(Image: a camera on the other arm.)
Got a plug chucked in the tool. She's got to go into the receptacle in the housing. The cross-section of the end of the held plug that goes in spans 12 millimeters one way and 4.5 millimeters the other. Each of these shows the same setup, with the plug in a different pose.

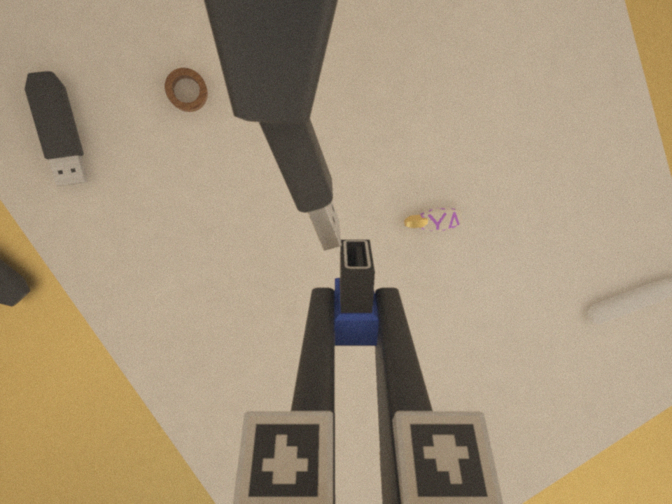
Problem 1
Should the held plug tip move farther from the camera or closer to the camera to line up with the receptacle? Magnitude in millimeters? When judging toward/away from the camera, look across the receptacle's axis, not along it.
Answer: closer, 1.6 mm
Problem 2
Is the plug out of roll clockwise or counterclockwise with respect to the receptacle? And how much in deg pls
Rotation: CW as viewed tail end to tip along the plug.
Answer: counterclockwise, 0.8°
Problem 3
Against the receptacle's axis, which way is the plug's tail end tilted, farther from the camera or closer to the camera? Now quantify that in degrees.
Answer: closer, 6.7°
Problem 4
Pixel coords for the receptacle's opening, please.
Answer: [356, 253]

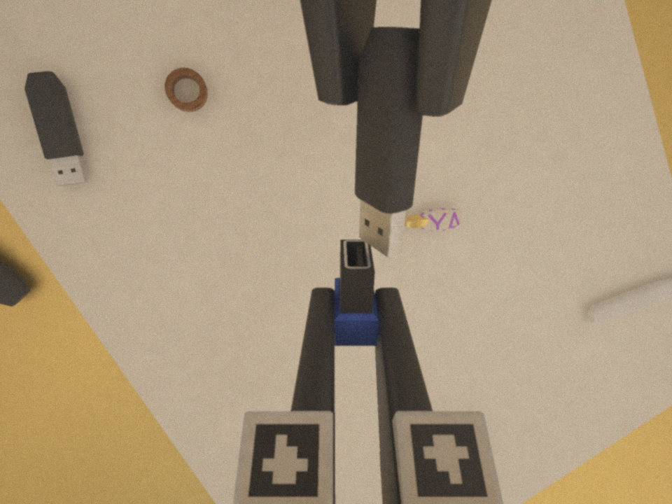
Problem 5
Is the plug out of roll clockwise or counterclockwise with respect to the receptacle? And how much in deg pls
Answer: counterclockwise, 32.2°
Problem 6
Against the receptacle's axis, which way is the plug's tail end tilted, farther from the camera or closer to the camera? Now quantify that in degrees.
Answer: 0.0°
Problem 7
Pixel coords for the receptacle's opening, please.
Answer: [356, 253]

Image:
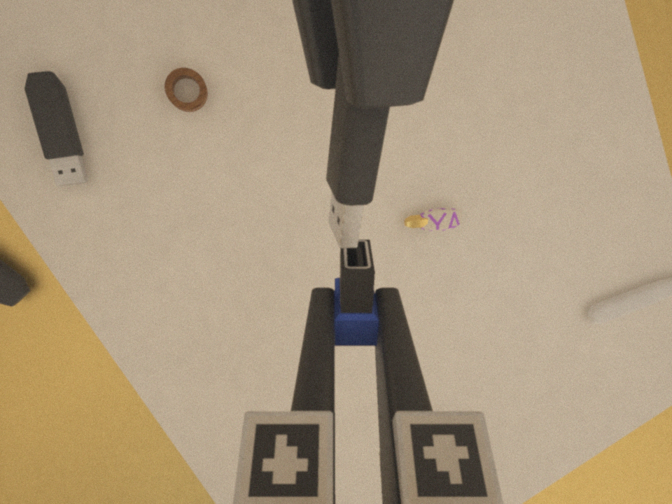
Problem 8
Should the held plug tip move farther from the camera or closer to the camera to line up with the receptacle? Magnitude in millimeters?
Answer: closer, 0.2 mm
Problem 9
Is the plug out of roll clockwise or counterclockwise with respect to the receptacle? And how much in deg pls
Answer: counterclockwise, 13.5°
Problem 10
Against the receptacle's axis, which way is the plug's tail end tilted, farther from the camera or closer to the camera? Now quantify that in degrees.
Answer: closer, 3.8°
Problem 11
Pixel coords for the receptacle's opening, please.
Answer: [356, 253]

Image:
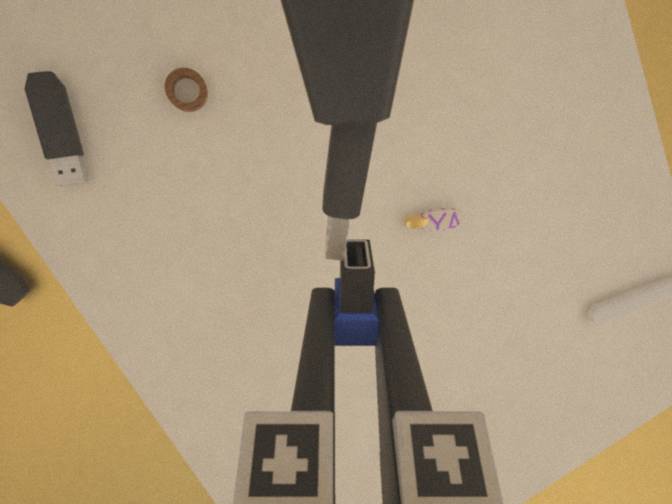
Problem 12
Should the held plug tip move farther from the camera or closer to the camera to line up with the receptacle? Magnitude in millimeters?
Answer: farther, 0.5 mm
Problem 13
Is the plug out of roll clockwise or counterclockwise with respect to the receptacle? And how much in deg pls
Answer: 0.0°
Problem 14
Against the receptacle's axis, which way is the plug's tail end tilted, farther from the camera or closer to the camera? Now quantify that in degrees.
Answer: closer, 3.1°
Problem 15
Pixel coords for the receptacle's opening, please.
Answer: [356, 253]

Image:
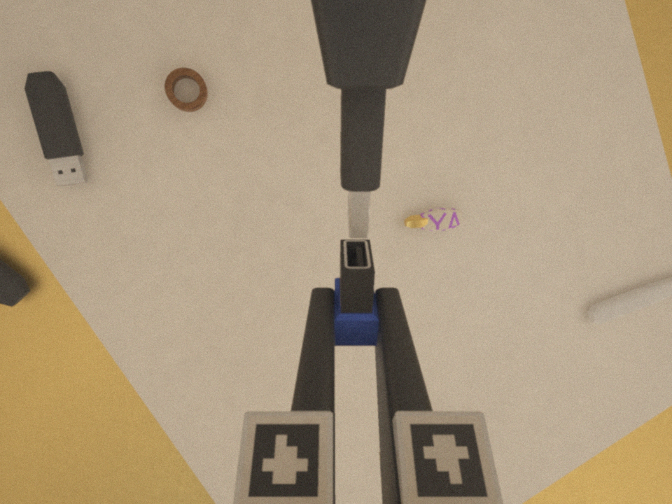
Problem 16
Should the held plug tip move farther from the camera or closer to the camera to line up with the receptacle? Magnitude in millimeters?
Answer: 0.0 mm
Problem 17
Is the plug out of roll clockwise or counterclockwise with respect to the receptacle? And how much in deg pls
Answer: 0.0°
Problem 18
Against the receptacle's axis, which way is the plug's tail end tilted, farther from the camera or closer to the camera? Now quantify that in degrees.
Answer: 0.0°
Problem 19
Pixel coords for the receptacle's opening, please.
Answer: [356, 253]

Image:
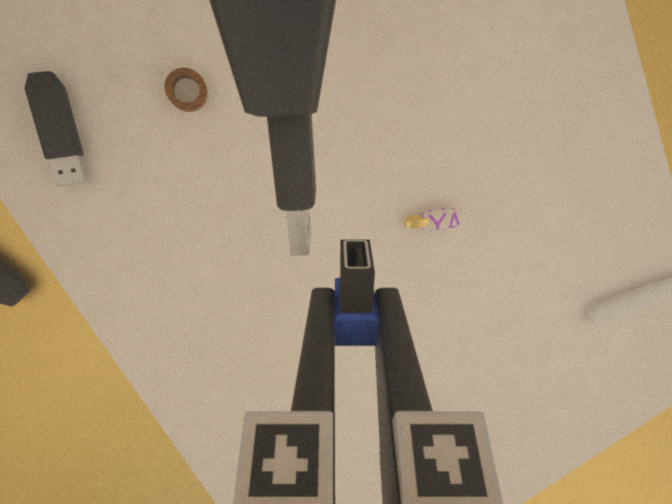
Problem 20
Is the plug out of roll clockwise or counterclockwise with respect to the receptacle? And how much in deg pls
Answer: 0.0°
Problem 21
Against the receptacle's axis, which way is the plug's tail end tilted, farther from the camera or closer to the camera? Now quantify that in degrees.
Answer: farther, 1.8°
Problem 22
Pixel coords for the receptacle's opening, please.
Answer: [356, 253]

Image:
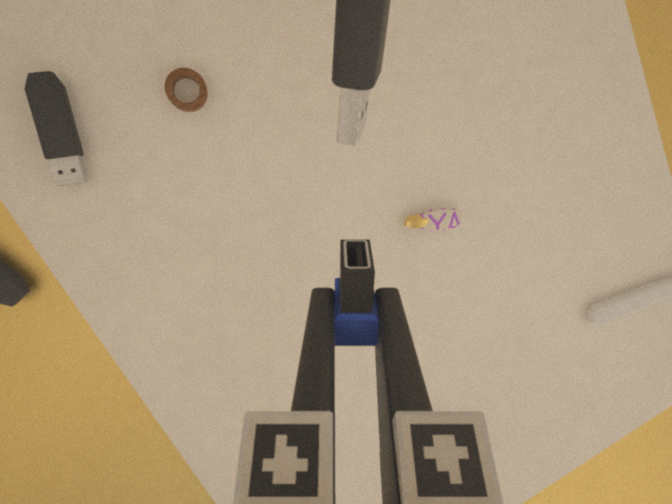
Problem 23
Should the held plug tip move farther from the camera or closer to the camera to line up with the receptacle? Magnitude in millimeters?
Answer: closer, 4.1 mm
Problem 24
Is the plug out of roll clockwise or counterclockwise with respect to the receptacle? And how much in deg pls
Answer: clockwise, 12.8°
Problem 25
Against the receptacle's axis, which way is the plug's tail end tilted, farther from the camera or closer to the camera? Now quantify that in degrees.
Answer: closer, 9.5°
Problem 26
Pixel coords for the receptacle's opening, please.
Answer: [356, 253]

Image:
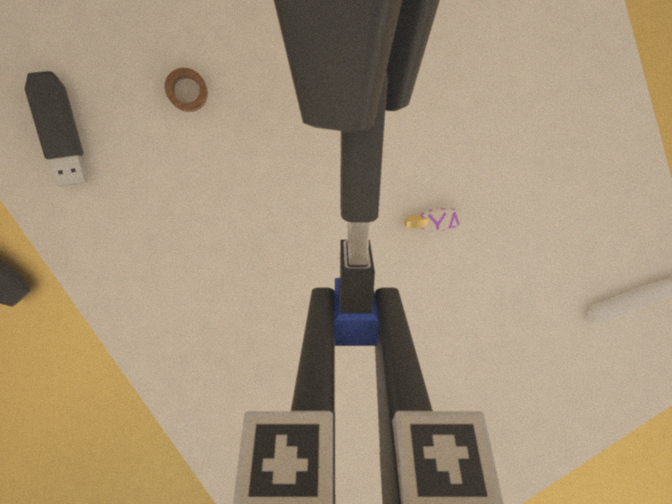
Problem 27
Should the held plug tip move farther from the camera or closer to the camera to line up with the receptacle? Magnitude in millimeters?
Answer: closer, 0.1 mm
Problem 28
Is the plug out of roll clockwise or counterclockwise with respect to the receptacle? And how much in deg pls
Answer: 0.0°
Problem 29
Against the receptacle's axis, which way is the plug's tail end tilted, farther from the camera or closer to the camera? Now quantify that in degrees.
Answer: 0.0°
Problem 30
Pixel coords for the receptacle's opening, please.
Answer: [356, 253]
